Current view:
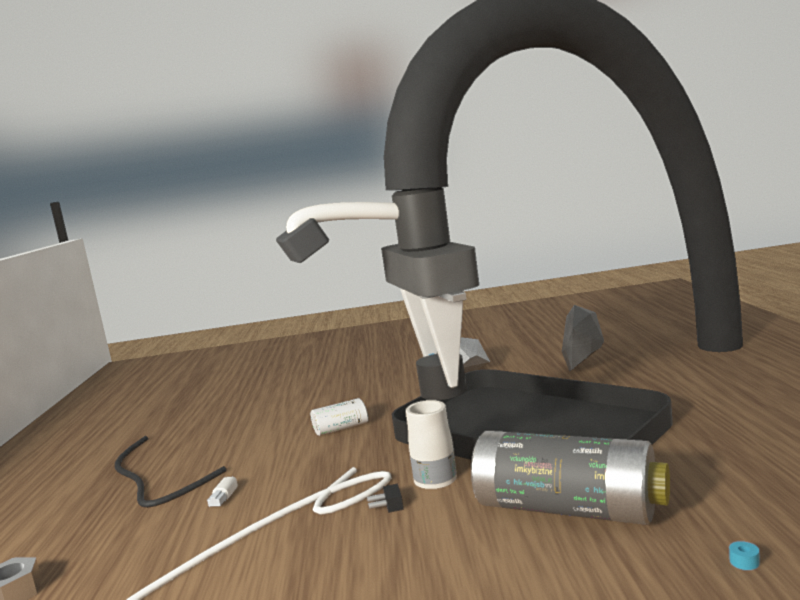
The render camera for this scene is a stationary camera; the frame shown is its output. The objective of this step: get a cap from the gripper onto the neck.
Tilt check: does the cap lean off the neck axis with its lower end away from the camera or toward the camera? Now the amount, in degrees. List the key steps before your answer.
If it were straight, the cap would be seen about 70° from end-on
It's seen about 72° from end-on
Its back end leans 72 - 70 = 2° away from the camera, so its lower end points toward the camera
Answer: Toward, 2 degrees
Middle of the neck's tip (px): (425,407)
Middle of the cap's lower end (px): (443,392)
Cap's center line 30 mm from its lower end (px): (439,359)
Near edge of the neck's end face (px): (426,414)
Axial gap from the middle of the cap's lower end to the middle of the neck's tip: 17.0 mm
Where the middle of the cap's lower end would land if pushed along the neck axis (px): (446,409)
